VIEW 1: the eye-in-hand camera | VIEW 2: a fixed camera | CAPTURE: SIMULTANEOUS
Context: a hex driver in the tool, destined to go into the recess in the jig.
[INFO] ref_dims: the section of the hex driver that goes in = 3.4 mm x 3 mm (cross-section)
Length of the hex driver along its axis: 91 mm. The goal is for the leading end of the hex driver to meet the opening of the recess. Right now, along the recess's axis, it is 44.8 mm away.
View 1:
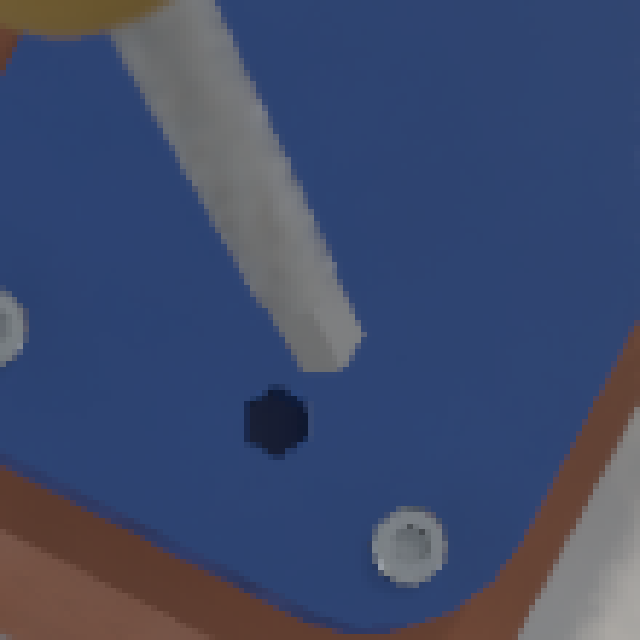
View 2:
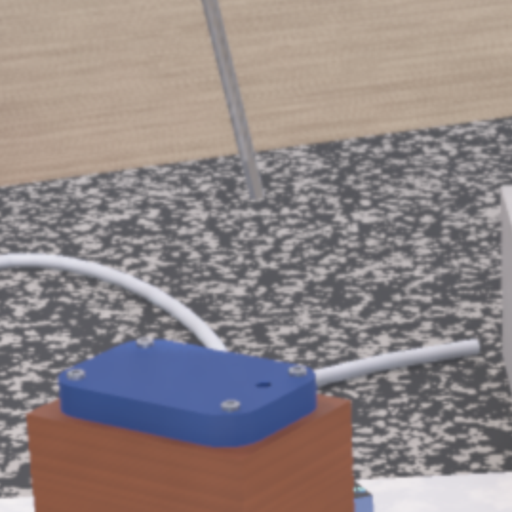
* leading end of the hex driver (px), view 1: (324, 338)
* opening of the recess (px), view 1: (277, 421)
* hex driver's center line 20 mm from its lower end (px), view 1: (254, 200)
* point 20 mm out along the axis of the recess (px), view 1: (317, 378)
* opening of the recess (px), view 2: (263, 384)
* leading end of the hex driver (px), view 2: (257, 196)
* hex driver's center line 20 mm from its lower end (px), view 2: (237, 116)
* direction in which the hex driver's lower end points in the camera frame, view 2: [0.20, 0.81, 0.55]
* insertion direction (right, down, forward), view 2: [0.04, 0.93, 0.36]
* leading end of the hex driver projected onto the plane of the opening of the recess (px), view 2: (266, 388)
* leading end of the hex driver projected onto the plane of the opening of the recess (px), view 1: (233, 442)
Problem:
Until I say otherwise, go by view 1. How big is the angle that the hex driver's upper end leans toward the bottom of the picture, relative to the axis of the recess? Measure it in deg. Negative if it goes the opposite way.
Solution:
-7.5
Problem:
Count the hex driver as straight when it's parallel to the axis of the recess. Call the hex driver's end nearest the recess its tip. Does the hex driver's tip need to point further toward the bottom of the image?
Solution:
No
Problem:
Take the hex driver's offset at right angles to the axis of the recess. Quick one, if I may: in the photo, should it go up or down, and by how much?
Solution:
Up, 1.2 mm
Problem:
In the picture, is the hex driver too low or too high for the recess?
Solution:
It's too low in the picture.
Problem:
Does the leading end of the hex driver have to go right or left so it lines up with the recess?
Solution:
right
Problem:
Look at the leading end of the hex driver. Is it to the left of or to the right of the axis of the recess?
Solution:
left
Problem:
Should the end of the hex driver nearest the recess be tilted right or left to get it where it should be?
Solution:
left
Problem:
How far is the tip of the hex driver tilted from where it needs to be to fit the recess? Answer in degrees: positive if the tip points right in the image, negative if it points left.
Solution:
+13.9°
